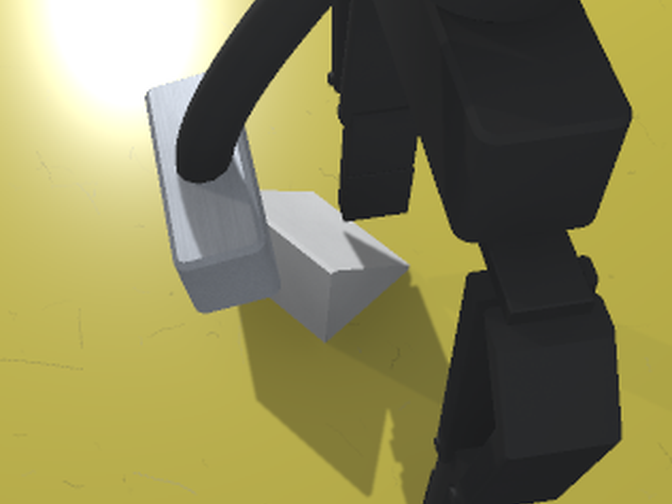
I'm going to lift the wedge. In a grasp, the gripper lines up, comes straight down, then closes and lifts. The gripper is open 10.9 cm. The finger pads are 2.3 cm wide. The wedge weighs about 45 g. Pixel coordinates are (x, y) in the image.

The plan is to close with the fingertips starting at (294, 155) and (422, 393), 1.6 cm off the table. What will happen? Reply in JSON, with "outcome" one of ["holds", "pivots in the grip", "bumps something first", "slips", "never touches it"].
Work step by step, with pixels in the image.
Way in: clear.
The fingers overlap it by 2.2 cm from their tips.
Width at the pads: 5.2 cm
Once gripped, the pads press on it about 20° from head-on.
Weight: about 45 g
Center of mass: (308, 253), 1.1 cm horizontally from the middle of where it's gripped
The pads can hold that.
Answer: {"outcome": "holds"}
